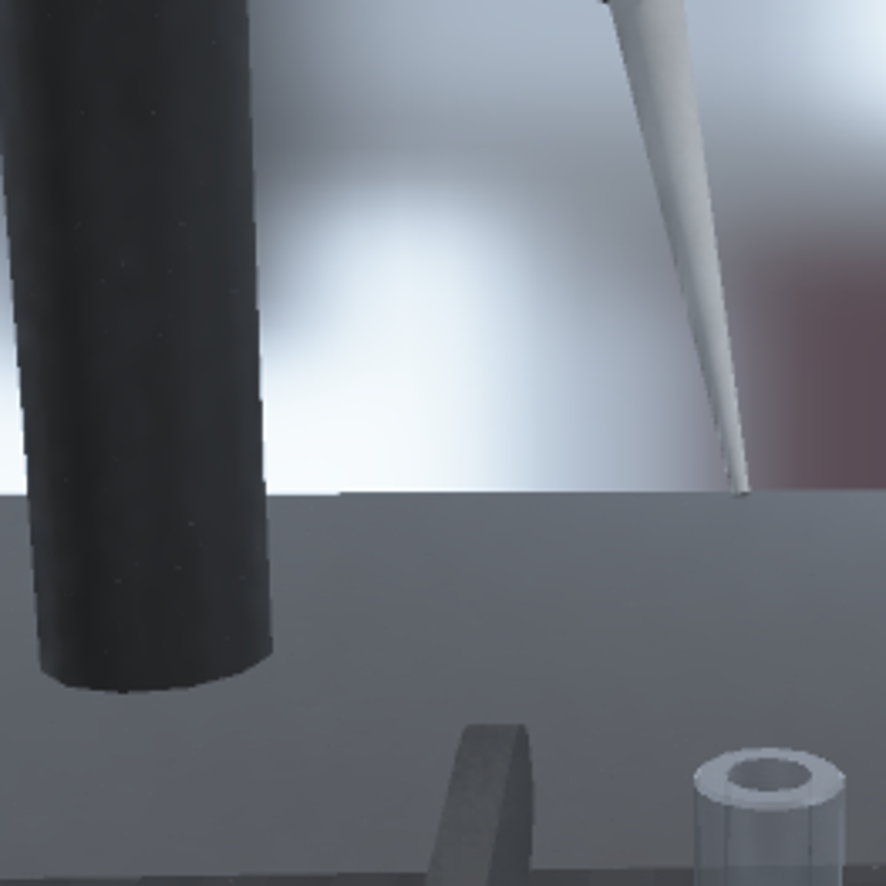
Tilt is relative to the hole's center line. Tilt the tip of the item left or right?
Left
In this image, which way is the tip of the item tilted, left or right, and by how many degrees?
Right, 11.1 degrees
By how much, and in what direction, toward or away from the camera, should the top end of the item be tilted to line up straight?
28.6° toward the camera
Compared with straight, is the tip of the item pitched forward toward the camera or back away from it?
The tip is pitched forward toward the camera.
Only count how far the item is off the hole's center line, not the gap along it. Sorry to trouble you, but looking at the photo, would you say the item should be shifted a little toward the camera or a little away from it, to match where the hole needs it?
away
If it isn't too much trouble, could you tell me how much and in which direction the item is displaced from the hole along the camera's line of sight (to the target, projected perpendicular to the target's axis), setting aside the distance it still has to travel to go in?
1.8 mm toward the camera
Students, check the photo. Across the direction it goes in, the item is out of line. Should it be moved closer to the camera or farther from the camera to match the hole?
Farther
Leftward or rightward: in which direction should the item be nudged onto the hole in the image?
Rightward
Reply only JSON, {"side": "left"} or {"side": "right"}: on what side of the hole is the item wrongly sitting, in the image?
{"side": "left"}
